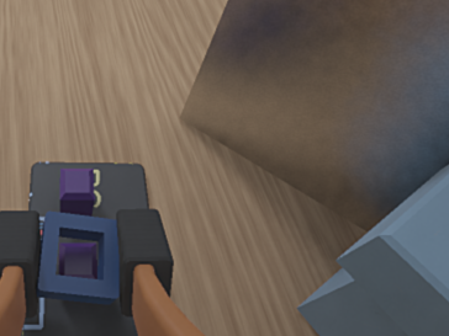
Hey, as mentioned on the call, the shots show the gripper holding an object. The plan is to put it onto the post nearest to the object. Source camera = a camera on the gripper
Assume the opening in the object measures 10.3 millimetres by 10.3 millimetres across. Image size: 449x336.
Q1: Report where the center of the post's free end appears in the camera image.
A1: [78, 260]
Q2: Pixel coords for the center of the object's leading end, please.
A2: [75, 261]
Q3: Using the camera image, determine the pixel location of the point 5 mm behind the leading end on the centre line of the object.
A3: [79, 254]
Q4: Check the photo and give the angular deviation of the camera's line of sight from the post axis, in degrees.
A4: 17
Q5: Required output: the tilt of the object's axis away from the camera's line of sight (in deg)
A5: 19
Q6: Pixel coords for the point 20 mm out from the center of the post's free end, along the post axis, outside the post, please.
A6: [82, 230]
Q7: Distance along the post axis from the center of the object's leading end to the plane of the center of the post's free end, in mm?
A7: 4.4 mm
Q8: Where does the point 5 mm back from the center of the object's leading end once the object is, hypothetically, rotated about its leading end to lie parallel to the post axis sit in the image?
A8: [76, 254]
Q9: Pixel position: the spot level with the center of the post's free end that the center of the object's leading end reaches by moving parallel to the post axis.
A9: [75, 267]
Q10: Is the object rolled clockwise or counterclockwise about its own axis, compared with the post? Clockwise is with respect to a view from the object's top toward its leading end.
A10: clockwise
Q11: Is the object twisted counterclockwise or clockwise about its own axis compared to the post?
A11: clockwise
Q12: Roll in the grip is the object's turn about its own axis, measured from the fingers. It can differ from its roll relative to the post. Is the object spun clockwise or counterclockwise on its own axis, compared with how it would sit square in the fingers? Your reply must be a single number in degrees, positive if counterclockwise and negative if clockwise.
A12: -4
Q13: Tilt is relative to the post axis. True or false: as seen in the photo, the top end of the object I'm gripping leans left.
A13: False
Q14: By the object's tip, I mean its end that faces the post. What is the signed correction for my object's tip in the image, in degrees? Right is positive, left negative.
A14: 8°
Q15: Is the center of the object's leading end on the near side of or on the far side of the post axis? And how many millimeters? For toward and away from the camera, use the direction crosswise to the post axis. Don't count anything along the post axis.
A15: 1.6 mm to the near side
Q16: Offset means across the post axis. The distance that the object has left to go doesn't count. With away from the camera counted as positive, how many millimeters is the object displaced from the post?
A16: -1.6 mm
